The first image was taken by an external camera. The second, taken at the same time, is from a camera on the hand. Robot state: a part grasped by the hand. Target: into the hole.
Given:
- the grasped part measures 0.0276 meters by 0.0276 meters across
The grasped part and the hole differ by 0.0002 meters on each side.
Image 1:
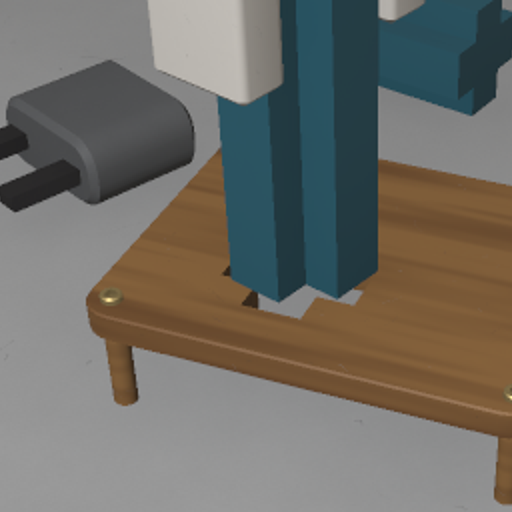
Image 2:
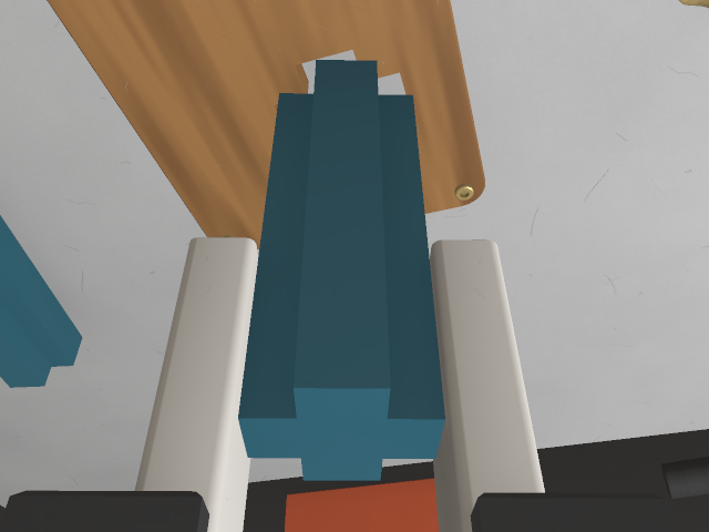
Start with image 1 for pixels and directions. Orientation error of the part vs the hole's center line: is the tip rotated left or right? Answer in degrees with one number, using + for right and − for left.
0
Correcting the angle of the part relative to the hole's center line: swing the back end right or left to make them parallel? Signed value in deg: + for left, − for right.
0
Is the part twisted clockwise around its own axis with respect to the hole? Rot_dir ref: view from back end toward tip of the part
Yes
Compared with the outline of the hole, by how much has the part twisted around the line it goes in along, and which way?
Clockwise, 18°.
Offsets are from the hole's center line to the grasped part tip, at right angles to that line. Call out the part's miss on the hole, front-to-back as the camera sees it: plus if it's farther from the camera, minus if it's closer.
-1.3 mm
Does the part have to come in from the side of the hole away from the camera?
No
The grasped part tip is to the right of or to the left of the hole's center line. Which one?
Right
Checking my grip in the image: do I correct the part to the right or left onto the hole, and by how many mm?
Left, 0.7 mm
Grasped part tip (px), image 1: (302, 259)
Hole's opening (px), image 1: (299, 272)
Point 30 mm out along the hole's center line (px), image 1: (293, 132)
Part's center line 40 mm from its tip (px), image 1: (295, 63)
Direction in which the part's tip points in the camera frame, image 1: [0.00, 0.69, 0.72]
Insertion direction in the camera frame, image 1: [0.00, 0.69, 0.72]
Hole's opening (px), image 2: (344, 112)
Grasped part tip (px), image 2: (346, 118)
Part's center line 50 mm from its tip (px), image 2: (343, 303)
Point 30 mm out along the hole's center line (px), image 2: (342, 208)
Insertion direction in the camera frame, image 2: [0.00, -0.76, 0.65]
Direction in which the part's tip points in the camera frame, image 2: [0.00, -0.76, 0.65]
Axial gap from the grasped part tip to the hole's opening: 3.9 mm
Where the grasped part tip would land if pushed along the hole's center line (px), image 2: (346, 107)
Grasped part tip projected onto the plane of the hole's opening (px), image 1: (303, 276)
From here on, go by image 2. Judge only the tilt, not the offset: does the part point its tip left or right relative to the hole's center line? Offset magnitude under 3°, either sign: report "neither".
neither
